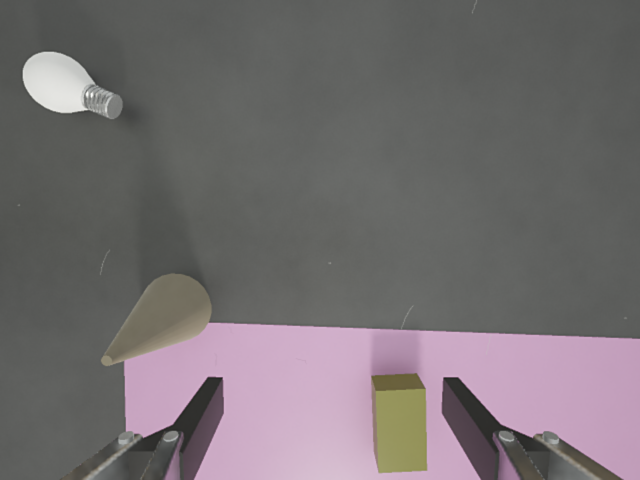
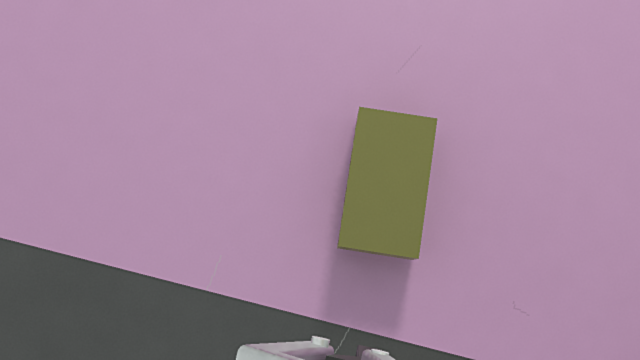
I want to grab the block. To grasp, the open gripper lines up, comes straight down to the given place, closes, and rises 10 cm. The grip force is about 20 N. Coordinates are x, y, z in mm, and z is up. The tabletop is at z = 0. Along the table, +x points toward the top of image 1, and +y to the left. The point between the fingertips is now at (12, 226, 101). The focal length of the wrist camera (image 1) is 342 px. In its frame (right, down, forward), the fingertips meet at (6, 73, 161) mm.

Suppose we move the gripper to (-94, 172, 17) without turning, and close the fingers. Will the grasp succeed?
Yes.
